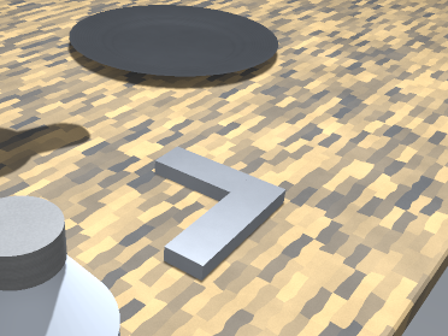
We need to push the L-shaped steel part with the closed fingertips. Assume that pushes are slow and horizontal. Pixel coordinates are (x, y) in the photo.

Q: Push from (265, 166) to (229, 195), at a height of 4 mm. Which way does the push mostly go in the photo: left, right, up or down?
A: left

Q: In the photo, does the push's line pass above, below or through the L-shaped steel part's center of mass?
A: Through it

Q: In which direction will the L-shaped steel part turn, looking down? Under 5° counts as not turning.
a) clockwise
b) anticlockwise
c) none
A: c
